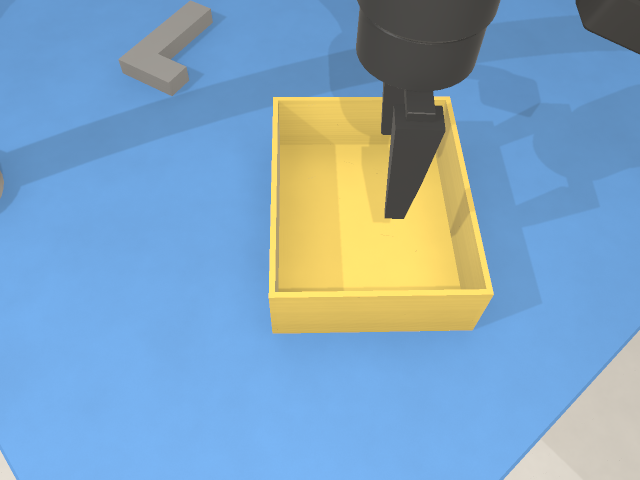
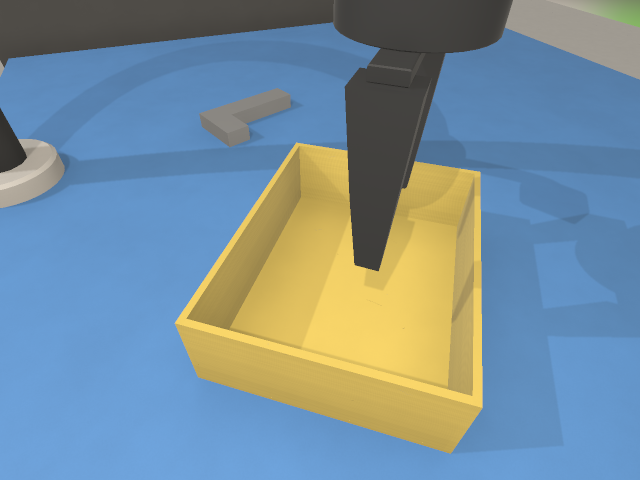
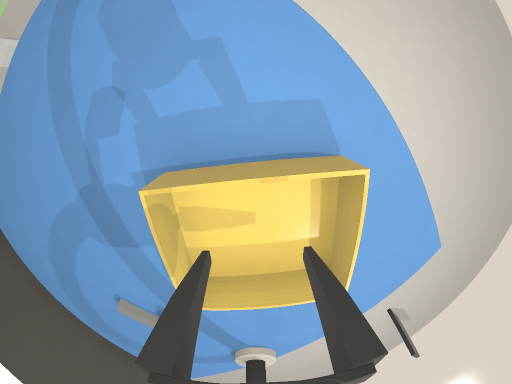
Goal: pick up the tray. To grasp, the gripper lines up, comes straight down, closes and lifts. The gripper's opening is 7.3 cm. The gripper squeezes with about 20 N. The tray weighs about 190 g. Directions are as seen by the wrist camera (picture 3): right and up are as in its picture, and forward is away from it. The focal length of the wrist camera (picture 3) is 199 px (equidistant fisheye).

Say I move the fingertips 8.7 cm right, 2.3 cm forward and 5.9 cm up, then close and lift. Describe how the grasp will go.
It's held firmly, and lifts cleanly.

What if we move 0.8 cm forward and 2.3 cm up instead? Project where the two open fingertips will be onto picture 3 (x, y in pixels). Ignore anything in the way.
[211, 225] and [302, 221]

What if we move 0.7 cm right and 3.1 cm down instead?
[220, 290] and [308, 285]

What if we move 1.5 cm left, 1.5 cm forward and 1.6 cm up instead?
[196, 232] and [282, 229]

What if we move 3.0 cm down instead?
[212, 288] and [301, 285]

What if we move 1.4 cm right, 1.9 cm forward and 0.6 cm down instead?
[231, 256] and [313, 251]

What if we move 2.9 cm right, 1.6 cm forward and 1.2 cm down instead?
[247, 263] and [328, 257]
